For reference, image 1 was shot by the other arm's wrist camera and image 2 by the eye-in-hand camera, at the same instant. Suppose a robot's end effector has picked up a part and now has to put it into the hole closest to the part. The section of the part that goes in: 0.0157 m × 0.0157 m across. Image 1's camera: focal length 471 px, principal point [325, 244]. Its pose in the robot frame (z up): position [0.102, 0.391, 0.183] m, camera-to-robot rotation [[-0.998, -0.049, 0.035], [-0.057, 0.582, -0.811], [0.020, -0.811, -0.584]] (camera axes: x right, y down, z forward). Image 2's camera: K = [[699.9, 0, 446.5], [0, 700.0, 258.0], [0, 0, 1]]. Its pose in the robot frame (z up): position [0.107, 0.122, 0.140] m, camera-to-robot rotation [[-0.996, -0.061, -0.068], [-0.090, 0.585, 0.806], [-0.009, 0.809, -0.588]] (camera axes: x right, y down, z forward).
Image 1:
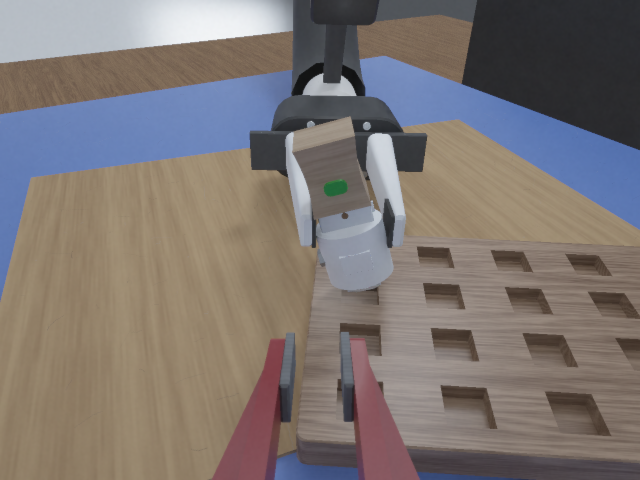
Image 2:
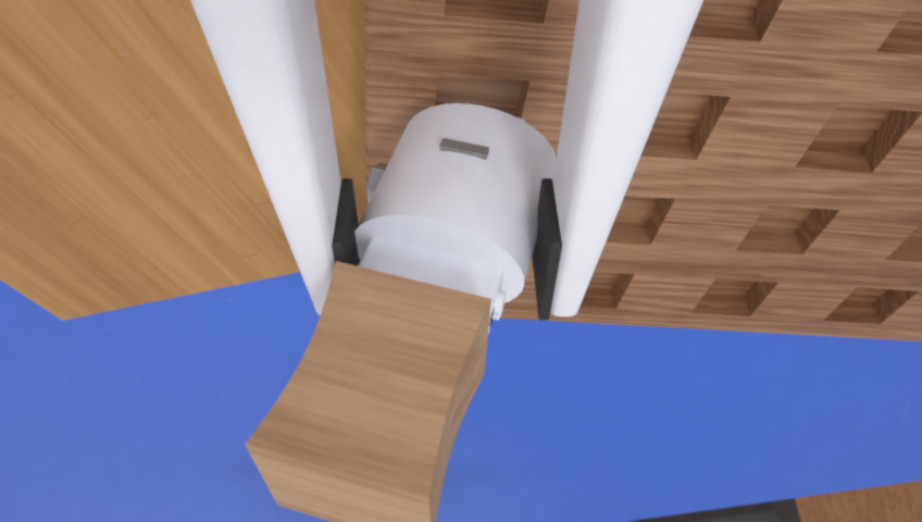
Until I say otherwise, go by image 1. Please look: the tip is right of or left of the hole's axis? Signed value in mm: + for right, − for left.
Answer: 2.0

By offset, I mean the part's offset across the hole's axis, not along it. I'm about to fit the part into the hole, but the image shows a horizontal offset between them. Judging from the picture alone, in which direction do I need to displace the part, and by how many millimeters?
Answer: Left, 2.0 mm.

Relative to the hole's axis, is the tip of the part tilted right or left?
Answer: right

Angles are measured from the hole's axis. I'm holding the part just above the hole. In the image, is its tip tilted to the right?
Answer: Yes

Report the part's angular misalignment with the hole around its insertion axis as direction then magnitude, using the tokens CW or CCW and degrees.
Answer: CCW 5

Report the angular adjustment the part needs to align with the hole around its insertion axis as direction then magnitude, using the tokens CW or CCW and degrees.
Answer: CW 5
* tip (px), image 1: [364, 284]
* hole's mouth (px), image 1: [360, 291]
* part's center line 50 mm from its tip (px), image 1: [339, 195]
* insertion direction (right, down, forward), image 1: [-0.02, 0.81, 0.58]
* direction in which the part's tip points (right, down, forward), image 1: [0.26, 0.80, 0.54]
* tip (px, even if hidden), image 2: [488, 128]
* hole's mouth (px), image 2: [478, 112]
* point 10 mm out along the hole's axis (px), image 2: [479, 147]
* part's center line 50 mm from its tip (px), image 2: [409, 332]
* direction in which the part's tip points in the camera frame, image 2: [0.28, -0.75, 0.59]
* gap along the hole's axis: 4.3 mm
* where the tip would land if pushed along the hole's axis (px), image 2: [488, 113]
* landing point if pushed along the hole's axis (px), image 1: [364, 291]

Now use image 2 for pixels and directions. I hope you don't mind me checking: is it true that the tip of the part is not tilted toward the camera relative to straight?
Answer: Yes

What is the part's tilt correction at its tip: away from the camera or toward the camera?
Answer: The tip needs 3° toward the camera.
